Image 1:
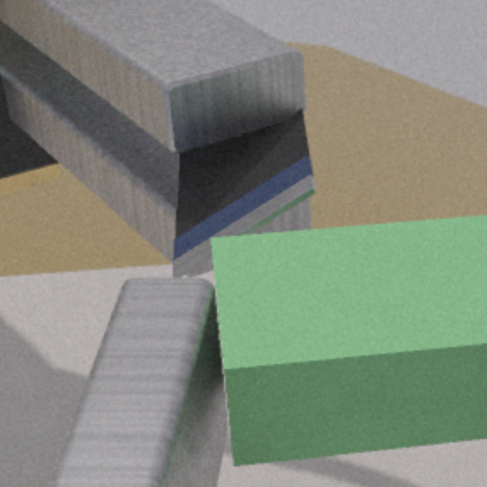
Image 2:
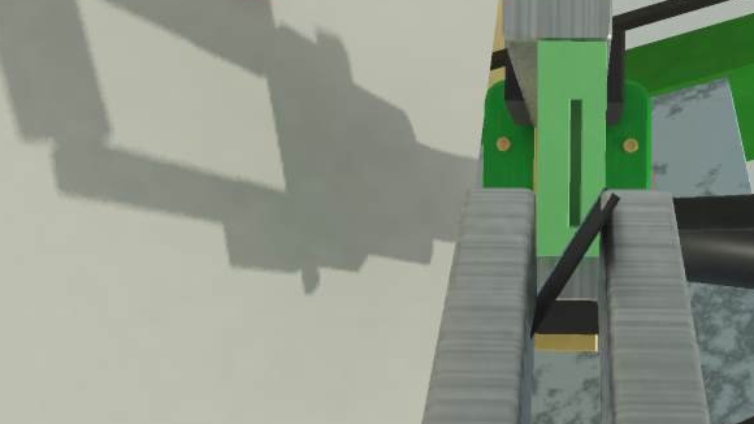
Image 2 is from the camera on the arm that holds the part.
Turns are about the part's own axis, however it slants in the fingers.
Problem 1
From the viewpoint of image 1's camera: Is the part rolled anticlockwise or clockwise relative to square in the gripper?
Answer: anticlockwise
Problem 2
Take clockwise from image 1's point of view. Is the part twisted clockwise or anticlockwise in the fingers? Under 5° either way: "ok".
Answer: anticlockwise
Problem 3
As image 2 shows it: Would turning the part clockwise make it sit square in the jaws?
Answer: no
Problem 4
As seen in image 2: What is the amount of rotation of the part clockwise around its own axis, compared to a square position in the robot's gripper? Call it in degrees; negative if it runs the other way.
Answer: 32
